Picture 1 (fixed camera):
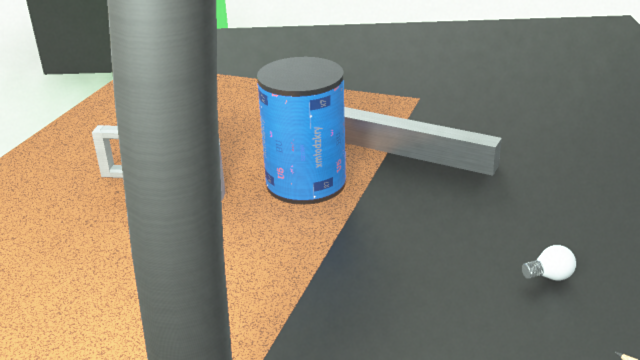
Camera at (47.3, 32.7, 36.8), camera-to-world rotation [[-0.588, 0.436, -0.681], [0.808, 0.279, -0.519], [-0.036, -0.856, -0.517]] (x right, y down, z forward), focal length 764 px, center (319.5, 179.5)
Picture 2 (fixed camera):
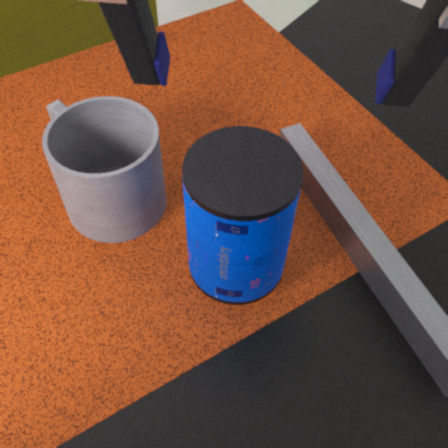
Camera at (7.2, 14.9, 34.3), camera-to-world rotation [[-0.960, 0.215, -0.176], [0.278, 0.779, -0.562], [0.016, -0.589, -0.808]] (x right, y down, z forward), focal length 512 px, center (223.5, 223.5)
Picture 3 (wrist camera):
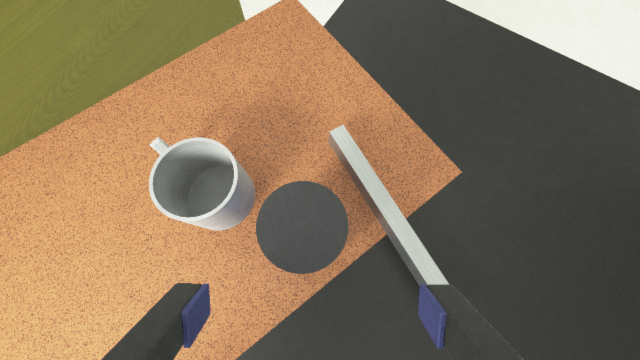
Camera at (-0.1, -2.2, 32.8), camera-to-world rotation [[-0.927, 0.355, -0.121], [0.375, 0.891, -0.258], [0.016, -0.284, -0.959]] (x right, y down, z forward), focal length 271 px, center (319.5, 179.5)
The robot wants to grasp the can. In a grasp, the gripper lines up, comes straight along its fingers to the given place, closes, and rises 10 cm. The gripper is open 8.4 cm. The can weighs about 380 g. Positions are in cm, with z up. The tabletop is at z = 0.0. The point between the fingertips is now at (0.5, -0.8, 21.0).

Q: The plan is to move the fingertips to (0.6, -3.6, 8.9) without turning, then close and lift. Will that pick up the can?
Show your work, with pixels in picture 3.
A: Open fingertips: (251, 247) and (350, 248)
Their height above the table: 8.9 cm
Way in: clear.
The fingers overlap it by 2.6 cm from their tips.
Width at the pads: 6.9 cm
Once gripped, the pads press on it about 15° from head-on.
Weight: about 380 g
Center of mass: (304, 232)
The pads can hold that.
Answer: Yes

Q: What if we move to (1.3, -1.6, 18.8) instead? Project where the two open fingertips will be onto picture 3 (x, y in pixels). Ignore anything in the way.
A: (206, 282) and (380, 283)

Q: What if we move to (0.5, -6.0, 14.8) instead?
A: (223, 207) and (348, 208)

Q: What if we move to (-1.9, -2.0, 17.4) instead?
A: (269, 250) and (421, 250)

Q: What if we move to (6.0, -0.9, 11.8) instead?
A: (181, 312) and (301, 312)
